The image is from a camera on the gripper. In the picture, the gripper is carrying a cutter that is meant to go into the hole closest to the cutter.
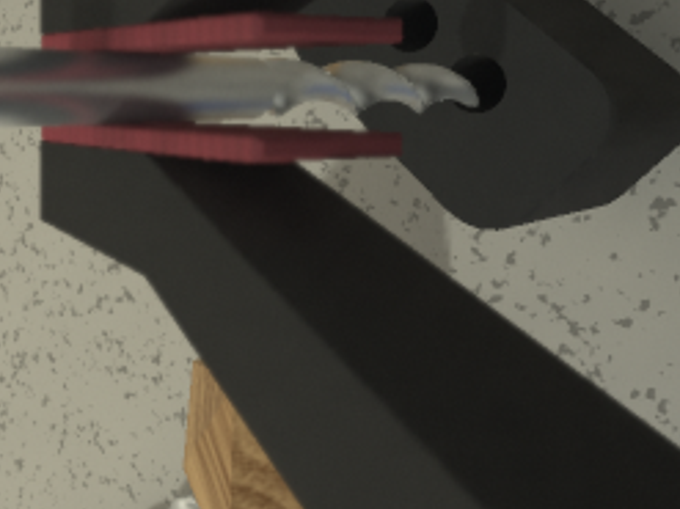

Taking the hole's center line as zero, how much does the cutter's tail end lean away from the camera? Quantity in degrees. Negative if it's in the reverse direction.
0

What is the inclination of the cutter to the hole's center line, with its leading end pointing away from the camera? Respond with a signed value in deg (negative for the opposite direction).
0
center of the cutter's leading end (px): (460,88)
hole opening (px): (475,83)
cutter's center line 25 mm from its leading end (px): (352,88)
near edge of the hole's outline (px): (506,83)
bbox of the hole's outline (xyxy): [446, 54, 506, 113]
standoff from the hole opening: 4 mm
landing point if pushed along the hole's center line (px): (475,88)
